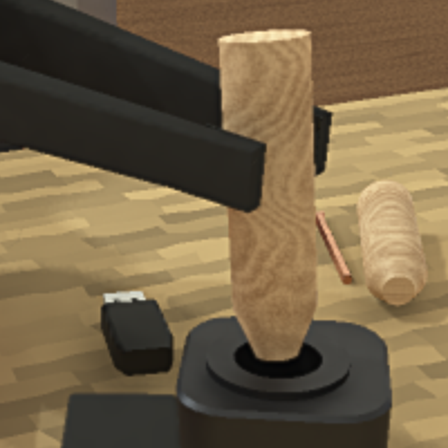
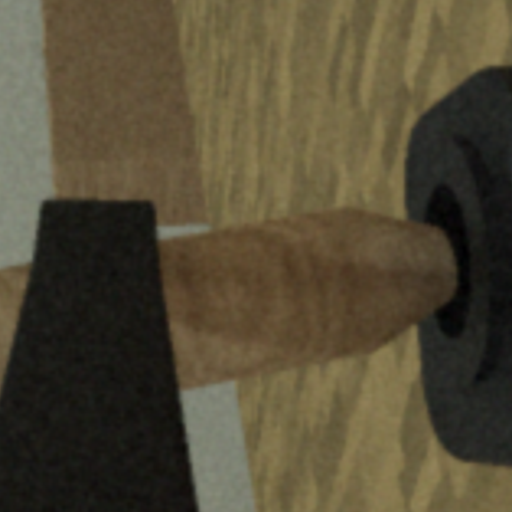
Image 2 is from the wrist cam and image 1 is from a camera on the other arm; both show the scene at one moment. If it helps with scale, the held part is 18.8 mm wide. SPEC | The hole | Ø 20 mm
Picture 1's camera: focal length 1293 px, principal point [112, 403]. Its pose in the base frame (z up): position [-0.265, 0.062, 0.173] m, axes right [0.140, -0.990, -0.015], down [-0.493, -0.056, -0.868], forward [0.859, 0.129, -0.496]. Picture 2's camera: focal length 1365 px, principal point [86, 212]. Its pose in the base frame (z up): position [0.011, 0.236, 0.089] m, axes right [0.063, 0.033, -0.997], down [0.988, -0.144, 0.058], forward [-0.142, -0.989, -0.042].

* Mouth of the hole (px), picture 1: [277, 357]
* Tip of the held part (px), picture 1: [276, 353]
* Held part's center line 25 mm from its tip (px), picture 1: [272, 245]
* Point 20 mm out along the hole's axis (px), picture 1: [282, 276]
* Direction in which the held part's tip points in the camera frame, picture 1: [0.08, 0.93, 0.37]
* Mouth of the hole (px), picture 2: [446, 261]
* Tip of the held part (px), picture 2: [440, 263]
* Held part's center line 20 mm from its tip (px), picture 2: [291, 291]
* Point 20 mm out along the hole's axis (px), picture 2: [291, 270]
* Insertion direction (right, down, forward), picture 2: [1.00, -0.06, 0.04]
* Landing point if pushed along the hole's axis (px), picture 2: [447, 263]
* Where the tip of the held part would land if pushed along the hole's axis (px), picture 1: [276, 356]

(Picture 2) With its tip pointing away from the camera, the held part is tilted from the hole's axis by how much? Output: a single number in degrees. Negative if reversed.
6

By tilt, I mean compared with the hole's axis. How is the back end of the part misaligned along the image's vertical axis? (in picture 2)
Tilted down

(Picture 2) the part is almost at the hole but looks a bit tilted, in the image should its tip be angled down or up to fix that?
its tip should be angled down.

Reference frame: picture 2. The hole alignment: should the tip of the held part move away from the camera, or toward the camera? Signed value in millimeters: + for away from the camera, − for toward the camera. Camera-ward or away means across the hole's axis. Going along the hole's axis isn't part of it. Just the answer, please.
0.3
